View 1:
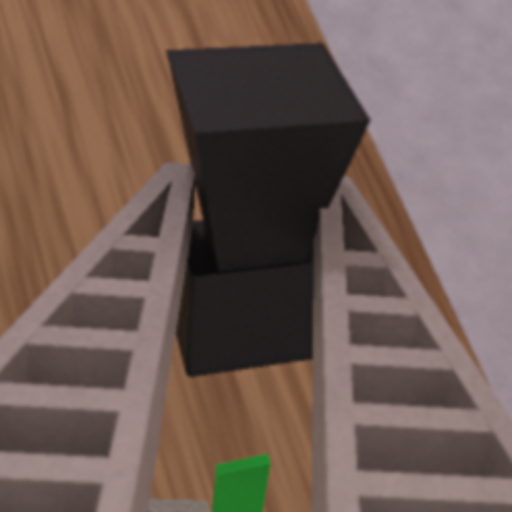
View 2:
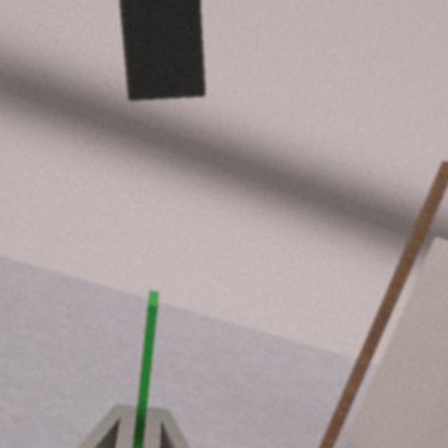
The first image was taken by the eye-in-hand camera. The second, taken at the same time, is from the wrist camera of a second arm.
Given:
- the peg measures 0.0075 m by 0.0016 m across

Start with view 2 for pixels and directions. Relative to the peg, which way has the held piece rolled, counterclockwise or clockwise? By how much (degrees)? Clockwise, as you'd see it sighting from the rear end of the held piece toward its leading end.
Clockwise, 1°
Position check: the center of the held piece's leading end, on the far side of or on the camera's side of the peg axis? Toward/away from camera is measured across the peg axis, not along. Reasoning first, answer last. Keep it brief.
View 2: leading end at [168, 98], peg at [153, 297]
View 1: leading end at [244, 341], peg at [243, 464]
Let g be the gap along the axis, d the offset away from view 2's camera, and s the offset to the right in view 2
s ≈ -0.8 mm
In view 2 it looks 26.8 mm out along the axis: 0.95 g + 0.3 d = 26.8
In view 1 it looks -1.9 mm across the axis (right is positive): 0.94 d + 0.35 s = -1.9
Solving: g = 28.8 mm, d = -1.7 mm
Answer: Camera's side
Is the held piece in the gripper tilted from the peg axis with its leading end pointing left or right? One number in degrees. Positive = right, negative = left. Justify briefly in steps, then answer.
Leading end at [168, 98]
10 mm back along its center line: [163, 16]
If it were straight, that would be at [177, 17]
The difference has a component of 14.3 px left
At about 7.77 px/mm, that's 14.3 / 7.77 = 1.8 mm
Its rear end leans asin(1.8 / 10) = 10° that way, so its leading end points right
Answer: +10
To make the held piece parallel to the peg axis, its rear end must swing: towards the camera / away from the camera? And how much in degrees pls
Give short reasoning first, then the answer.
If it were straight, the held piece would be seen about 87° from end-on
It's seen about 90° from end-on
Its rear end leans 90 - 87 = 3° away from the camera, so its leading end points towards the camera
Answer: Towards, 3°
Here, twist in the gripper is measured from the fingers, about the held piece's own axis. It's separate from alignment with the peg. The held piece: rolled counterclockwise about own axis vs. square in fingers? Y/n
Yes
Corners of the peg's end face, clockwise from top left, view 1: [215, 464], [267, 453], [270, 463], [218, 475]
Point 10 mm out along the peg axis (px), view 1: [248, 425]
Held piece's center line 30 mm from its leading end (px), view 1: [260, 133]
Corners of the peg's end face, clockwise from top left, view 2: [149, 290], [159, 291], [158, 306], [147, 304]
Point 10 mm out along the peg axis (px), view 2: [160, 232]
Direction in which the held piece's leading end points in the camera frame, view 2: [0.05, 0.93, 0.36]
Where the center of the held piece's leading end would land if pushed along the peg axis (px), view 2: [148, 300]
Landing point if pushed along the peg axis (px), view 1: [230, 461]
